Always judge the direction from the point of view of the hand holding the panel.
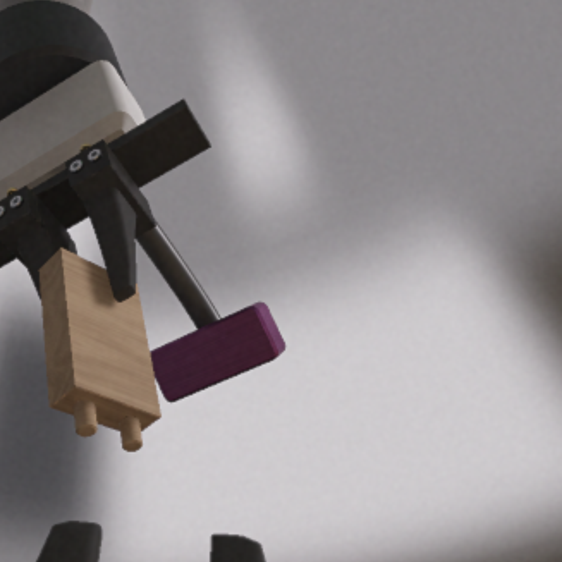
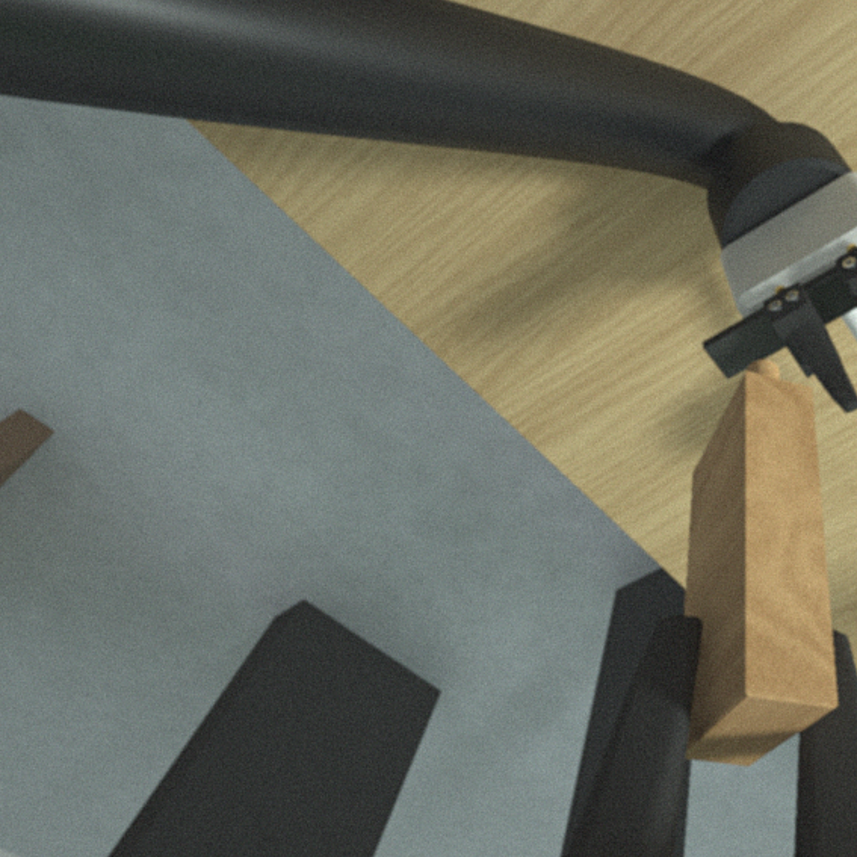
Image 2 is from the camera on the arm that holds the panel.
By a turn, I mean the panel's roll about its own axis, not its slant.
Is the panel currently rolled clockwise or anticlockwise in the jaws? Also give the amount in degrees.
22.0° clockwise
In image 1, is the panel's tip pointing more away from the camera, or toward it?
Toward
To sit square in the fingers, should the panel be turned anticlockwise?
Yes
